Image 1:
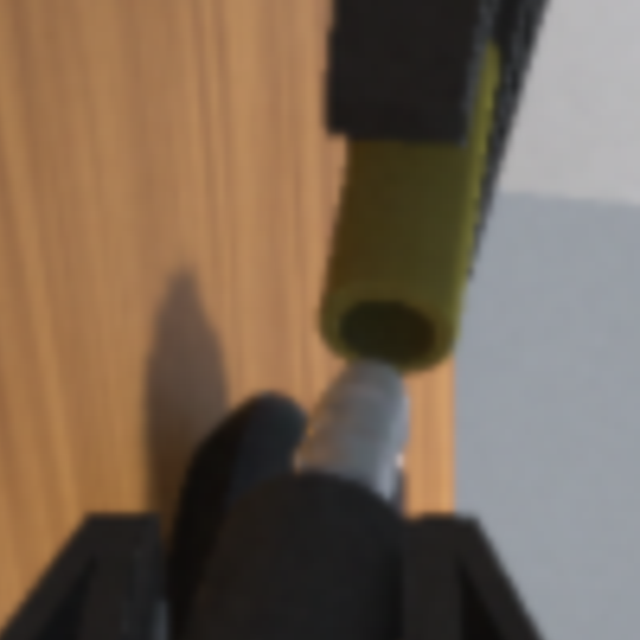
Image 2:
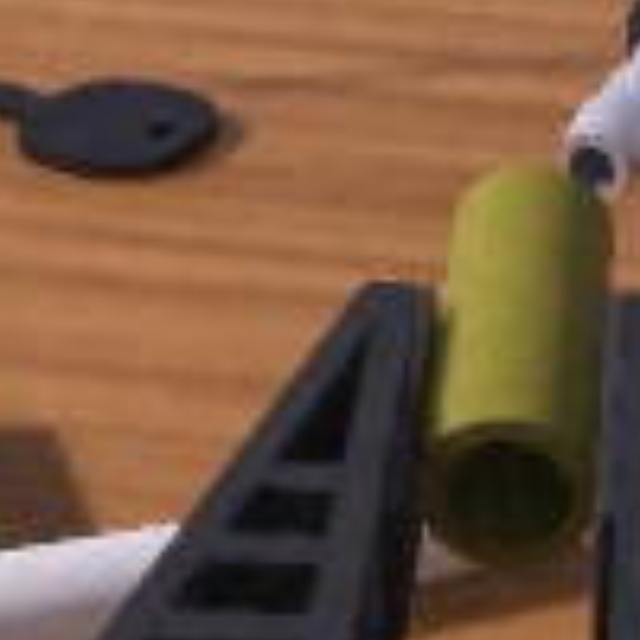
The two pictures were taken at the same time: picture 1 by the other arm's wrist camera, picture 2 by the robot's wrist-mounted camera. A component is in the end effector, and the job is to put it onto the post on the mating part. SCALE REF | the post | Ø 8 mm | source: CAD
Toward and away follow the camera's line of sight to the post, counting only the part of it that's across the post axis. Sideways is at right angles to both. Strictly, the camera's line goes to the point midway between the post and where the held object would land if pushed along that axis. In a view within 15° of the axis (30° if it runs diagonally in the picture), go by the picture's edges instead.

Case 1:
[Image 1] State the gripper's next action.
Swing the component's tail end 6° to the right and 21° away from the viewer, pivoting on its leading end. Then push it straight on.
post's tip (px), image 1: (369, 394)
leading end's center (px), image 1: (387, 332)
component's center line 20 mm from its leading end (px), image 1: (415, 160)
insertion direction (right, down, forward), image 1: [-0.13, 0.52, -0.85]
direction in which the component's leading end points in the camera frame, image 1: [-0.11, 0.79, -0.60]
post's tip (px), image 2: (592, 168)
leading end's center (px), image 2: (534, 231)
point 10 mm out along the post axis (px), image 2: (539, 226)
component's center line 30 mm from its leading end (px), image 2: (509, 467)
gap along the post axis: 10.7 mm
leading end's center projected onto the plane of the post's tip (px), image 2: (591, 170)
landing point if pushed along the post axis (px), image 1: (367, 395)
